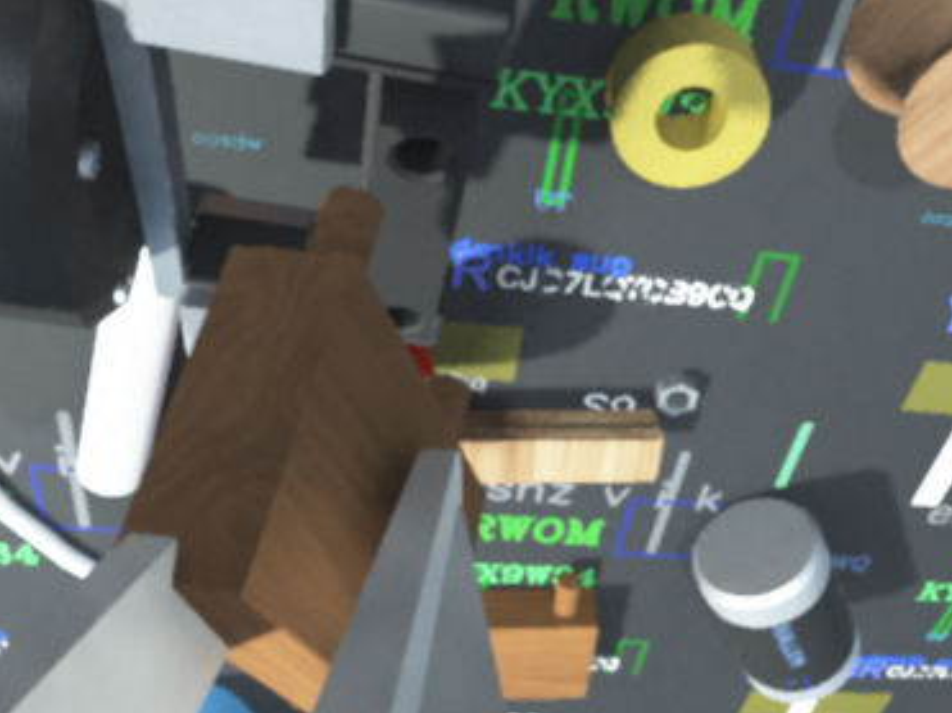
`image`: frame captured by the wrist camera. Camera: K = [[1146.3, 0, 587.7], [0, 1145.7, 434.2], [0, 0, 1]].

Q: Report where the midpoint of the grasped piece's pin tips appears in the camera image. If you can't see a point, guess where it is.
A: [408, 304]
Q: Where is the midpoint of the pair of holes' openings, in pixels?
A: [408, 250]
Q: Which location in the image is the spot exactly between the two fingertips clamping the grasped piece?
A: [352, 494]
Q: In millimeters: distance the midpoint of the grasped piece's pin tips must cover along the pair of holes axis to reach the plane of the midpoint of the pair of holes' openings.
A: 14 mm
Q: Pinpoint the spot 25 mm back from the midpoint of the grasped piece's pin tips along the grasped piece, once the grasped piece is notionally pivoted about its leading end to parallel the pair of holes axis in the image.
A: [399, 467]
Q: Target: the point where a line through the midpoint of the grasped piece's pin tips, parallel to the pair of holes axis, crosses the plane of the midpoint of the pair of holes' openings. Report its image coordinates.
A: [412, 222]
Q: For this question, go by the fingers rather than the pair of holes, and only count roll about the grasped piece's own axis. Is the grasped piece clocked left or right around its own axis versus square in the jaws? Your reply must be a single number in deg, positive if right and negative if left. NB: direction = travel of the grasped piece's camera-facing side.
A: -11
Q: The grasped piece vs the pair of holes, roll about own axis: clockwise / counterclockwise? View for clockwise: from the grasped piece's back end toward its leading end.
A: Counterclockwise
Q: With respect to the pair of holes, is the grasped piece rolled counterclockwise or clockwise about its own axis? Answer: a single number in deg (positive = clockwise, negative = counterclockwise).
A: -22
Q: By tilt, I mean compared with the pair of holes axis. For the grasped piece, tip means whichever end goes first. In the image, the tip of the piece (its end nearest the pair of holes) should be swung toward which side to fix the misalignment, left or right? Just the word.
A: left
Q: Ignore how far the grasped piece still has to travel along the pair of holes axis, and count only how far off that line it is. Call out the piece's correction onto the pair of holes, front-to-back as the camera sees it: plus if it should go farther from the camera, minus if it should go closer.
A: +8 mm
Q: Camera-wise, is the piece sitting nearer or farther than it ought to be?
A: nearer
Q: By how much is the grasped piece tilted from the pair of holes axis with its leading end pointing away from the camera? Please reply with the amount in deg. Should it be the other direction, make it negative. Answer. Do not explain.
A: 1
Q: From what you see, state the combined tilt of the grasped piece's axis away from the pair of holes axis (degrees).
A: 12
